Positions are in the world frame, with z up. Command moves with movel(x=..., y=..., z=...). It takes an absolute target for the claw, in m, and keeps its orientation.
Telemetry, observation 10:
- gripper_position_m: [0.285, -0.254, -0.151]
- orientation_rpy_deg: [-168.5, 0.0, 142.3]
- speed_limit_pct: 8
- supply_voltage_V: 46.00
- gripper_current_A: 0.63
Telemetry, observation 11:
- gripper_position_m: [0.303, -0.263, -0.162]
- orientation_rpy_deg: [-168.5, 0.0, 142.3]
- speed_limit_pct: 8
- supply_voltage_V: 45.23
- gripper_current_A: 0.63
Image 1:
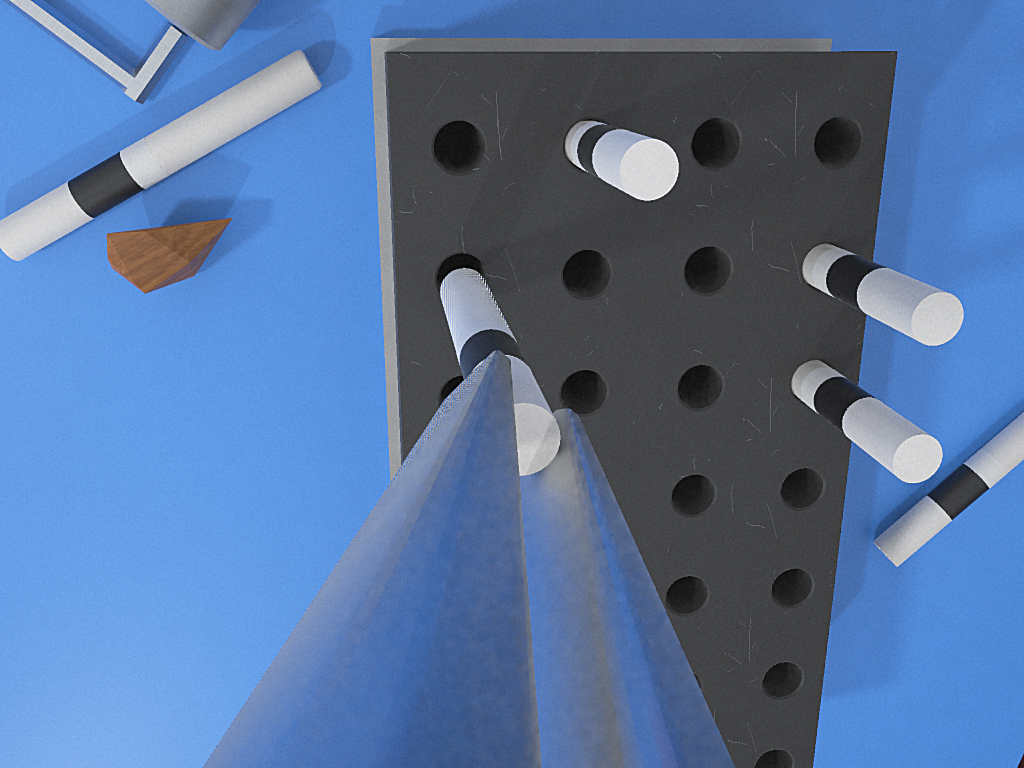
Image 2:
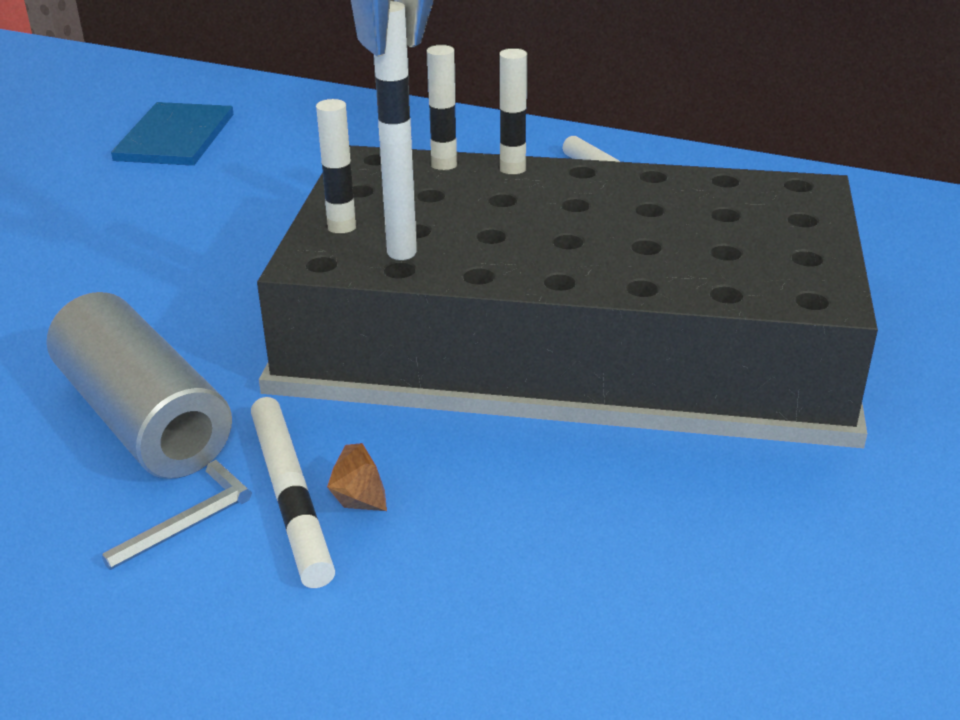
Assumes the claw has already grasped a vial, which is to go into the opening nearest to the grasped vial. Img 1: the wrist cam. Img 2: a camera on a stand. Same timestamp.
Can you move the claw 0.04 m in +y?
movel(x=0.303, y=-0.223, z=-0.162)
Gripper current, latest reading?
0.63 A
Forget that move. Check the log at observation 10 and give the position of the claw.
[0.285, -0.254, -0.151]
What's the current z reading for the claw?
-0.162
